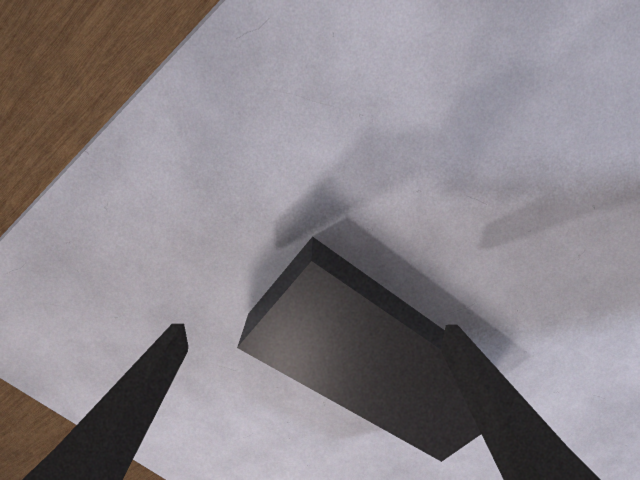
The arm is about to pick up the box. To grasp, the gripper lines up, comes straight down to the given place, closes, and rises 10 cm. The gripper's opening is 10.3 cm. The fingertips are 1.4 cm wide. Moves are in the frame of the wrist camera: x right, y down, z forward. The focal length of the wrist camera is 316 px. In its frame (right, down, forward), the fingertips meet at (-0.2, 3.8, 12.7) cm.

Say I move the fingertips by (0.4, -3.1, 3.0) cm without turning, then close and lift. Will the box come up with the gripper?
No.

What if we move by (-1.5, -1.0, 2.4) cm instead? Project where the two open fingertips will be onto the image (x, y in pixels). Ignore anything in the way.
(176, 299) and (392, 300)

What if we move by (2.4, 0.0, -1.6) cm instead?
(234, 349) and (529, 350)

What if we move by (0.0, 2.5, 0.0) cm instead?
(186, 399) and (443, 399)
